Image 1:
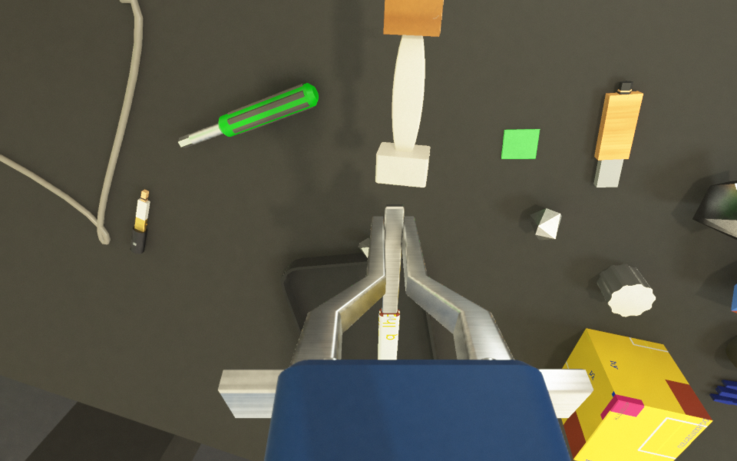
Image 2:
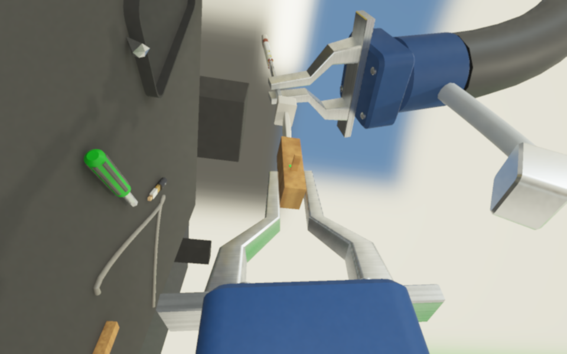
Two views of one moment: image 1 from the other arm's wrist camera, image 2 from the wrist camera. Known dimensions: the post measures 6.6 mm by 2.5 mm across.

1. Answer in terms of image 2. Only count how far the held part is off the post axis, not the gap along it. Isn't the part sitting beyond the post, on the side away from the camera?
No
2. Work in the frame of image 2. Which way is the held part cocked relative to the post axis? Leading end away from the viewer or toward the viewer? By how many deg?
away, 3°
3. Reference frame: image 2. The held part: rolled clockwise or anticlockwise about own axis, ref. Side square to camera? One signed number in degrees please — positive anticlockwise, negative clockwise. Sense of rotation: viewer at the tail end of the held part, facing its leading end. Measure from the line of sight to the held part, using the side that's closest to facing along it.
-15
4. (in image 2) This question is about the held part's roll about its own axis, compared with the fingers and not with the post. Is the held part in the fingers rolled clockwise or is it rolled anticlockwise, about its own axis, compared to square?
clockwise
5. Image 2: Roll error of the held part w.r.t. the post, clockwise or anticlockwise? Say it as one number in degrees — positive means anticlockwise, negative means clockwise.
-10
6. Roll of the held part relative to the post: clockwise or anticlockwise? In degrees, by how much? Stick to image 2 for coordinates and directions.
clockwise, 10°
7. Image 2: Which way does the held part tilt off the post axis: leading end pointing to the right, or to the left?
right
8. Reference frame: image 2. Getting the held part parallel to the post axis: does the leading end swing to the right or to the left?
left
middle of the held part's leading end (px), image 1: (401, 177)
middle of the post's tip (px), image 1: (394, 205)
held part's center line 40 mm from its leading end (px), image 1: (412, 38)
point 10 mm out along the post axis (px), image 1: (396, 179)
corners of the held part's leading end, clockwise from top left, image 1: (380, 168), (427, 173), (425, 188), (374, 183)
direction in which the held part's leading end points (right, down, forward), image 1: [-0.02, 0.84, 0.54]
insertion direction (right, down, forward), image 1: [0.00, 0.78, 0.62]
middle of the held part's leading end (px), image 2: (284, 107)
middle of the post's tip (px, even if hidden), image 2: (280, 100)
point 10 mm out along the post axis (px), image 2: (282, 108)
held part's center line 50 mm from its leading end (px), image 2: (288, 158)
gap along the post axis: 11.5 mm
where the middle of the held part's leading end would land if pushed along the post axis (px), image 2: (282, 97)
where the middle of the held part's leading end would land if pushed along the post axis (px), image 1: (400, 207)
